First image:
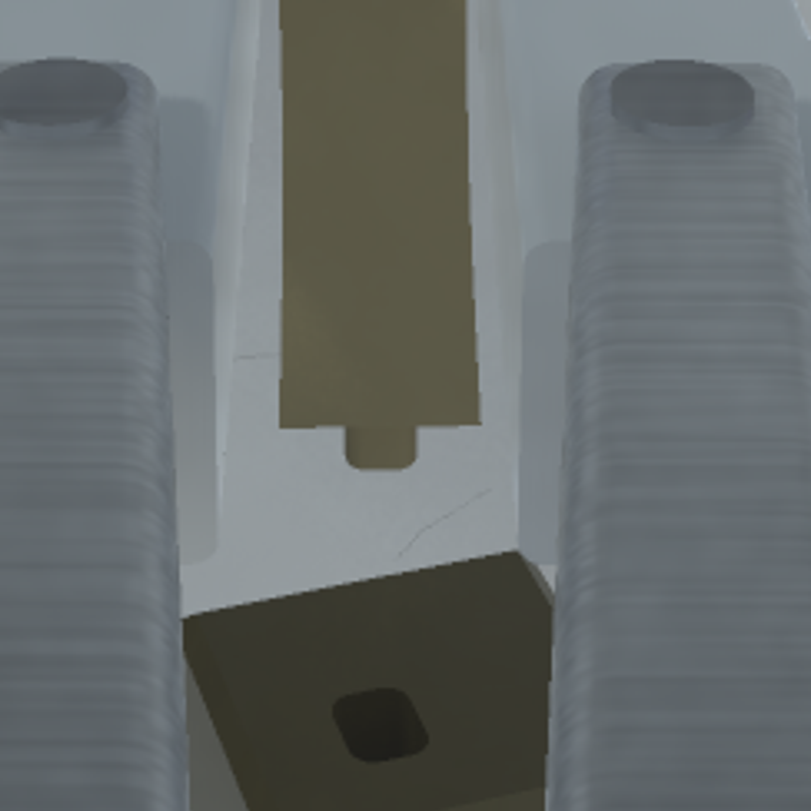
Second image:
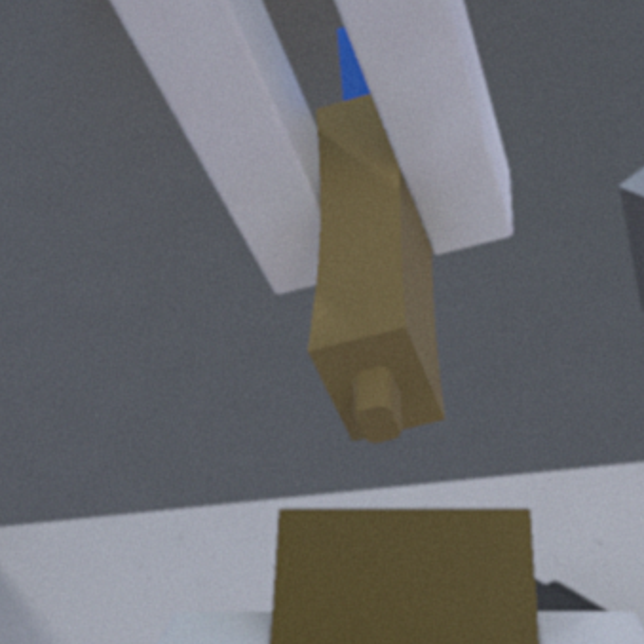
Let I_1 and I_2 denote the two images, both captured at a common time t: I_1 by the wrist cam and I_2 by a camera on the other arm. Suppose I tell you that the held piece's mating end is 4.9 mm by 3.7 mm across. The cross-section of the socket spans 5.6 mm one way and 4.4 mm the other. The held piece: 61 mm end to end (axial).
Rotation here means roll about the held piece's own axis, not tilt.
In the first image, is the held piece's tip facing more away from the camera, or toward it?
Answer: away
